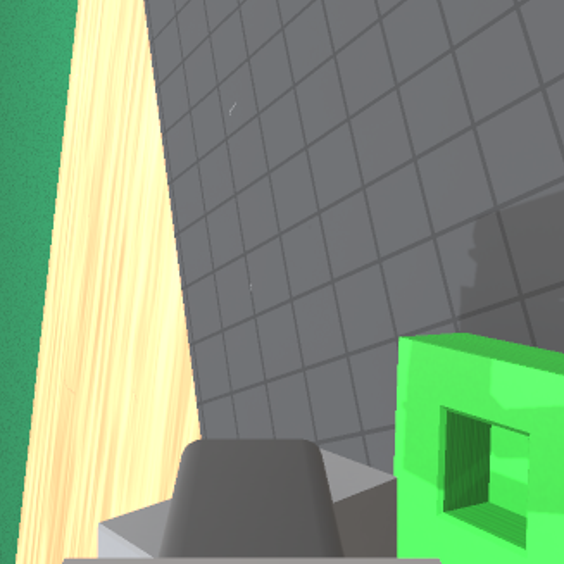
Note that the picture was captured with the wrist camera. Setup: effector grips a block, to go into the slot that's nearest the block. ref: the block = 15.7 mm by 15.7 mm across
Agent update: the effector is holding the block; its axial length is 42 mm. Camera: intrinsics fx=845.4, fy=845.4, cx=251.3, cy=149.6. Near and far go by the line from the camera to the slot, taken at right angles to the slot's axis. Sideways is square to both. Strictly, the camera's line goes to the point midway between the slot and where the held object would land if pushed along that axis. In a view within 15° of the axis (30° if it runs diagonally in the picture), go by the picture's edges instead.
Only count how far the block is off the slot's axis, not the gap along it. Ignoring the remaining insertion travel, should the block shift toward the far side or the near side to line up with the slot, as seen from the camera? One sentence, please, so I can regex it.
It should shift toward the near side.
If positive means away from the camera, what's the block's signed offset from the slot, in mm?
+10 mm
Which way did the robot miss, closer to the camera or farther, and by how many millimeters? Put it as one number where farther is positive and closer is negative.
+10 mm
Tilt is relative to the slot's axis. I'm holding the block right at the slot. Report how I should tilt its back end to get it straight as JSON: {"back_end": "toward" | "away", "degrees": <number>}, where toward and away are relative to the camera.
{"back_end": "away", "degrees": 5}
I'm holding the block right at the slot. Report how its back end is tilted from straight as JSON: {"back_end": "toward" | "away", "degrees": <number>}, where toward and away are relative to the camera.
{"back_end": "toward", "degrees": 5}
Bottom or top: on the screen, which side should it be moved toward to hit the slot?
top
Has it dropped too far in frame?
Yes
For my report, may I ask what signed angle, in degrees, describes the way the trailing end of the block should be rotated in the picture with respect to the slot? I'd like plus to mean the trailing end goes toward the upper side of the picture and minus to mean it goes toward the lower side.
+7°
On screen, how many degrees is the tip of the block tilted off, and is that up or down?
7°, up
